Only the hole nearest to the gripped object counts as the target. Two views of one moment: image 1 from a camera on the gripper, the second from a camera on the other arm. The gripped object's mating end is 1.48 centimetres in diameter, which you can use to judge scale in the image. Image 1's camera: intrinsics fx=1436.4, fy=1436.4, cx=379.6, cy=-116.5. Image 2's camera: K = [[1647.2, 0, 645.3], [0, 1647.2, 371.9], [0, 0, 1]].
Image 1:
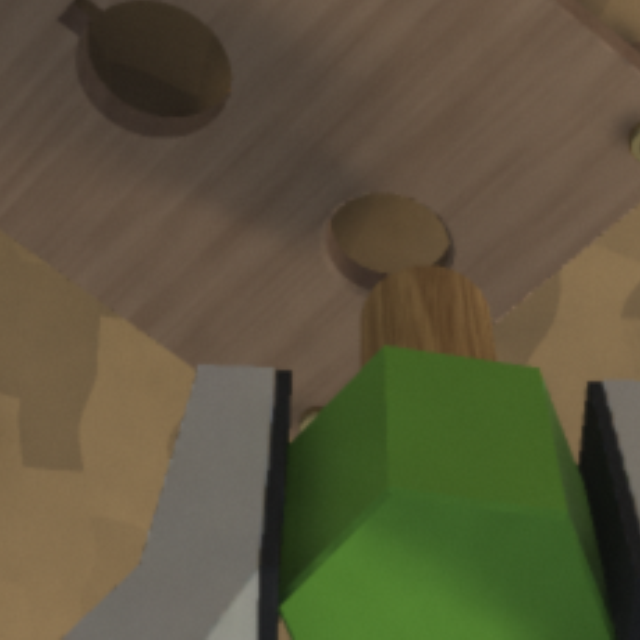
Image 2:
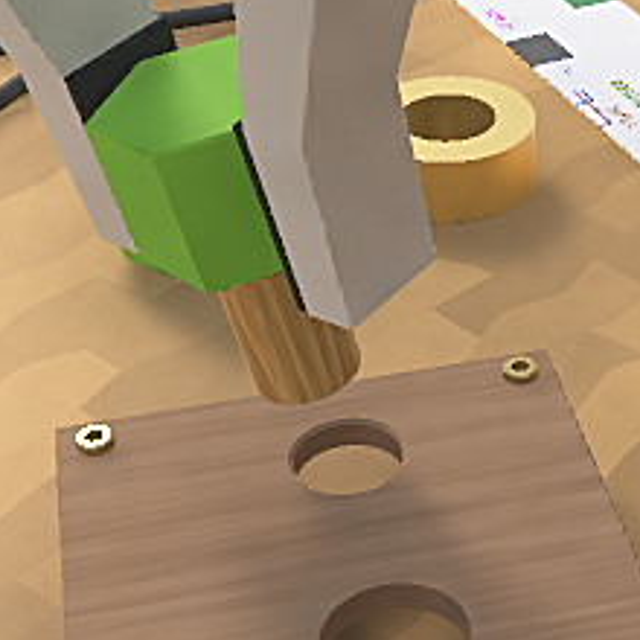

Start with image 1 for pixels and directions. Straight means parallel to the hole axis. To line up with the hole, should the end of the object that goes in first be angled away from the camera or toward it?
toward
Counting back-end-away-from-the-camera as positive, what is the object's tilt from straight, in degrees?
-8 degrees
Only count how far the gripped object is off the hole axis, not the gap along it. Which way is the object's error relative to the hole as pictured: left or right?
Right
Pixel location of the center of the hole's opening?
x=386, y=248
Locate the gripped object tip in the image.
x=425, y=322
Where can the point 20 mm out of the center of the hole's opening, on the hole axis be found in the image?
x=365, y=363
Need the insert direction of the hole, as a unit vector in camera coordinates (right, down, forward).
[0.12, -0.40, 0.91]
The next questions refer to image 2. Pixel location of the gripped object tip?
x=308, y=369
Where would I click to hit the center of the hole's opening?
x=347, y=455
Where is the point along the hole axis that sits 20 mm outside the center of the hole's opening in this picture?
x=335, y=340
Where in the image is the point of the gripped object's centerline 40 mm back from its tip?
x=216, y=119
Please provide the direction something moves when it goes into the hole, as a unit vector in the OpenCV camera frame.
[-0.03, 0.79, 0.61]
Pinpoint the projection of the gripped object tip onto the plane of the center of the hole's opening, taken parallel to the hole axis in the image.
x=316, y=439
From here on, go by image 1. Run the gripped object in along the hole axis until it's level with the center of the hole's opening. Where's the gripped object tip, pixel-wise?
x=435, y=252
